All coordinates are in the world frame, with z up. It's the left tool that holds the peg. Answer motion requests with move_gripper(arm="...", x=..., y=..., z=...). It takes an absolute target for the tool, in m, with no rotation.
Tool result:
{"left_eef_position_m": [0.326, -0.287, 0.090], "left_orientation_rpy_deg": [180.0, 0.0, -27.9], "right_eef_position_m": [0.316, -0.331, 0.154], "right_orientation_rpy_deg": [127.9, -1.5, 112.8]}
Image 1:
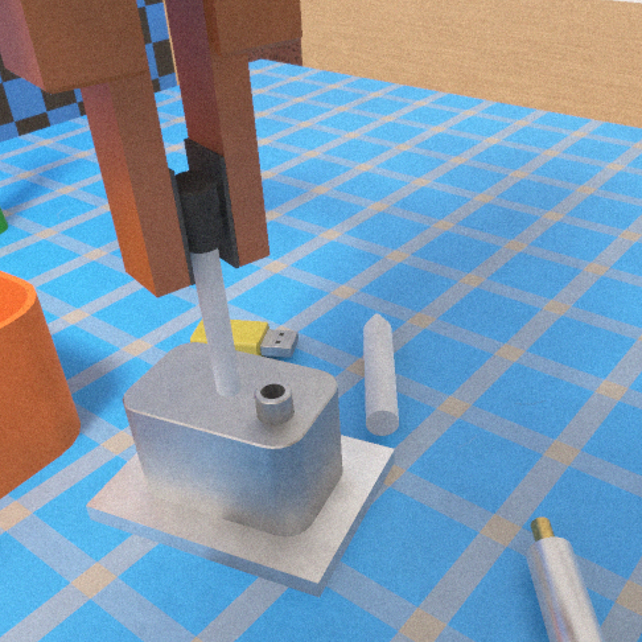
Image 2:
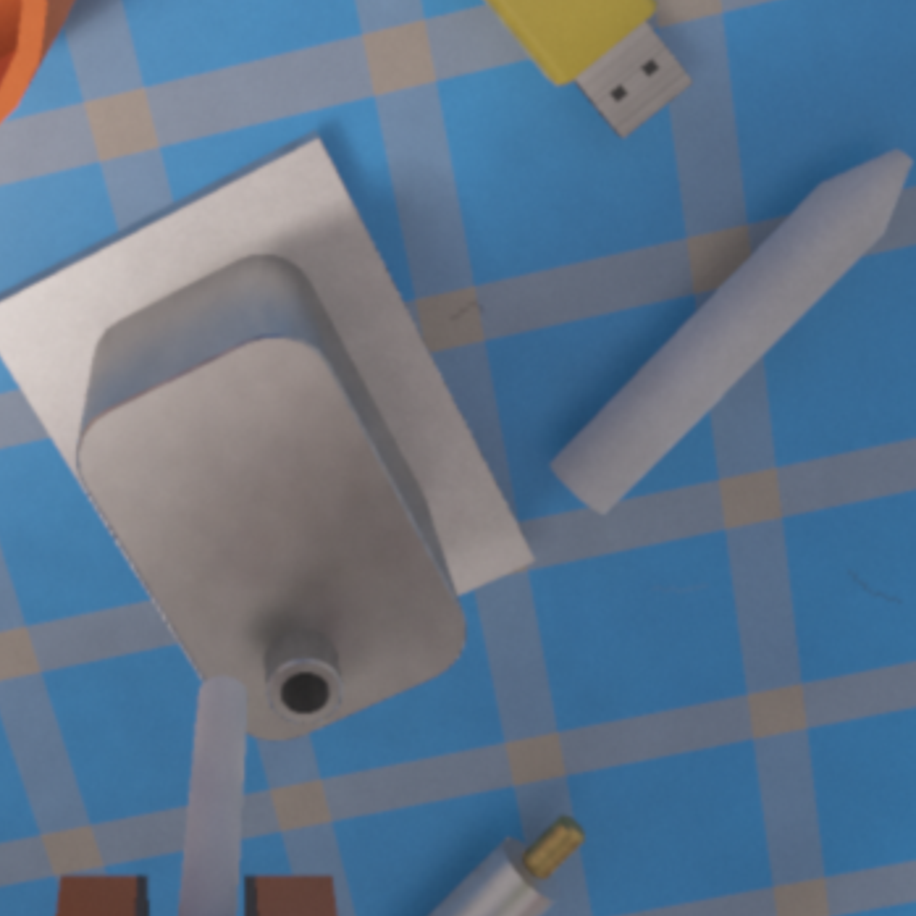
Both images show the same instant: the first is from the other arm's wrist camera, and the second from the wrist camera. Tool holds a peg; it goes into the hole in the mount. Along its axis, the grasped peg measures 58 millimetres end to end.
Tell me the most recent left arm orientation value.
[180.0, 0.0, -27.9]
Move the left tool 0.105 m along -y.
move_gripper(arm="left", x=0.326, y=-0.392, z=0.090)
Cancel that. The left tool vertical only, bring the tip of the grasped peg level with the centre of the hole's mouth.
move_gripper(arm="left", x=0.326, y=-0.287, z=0.086)
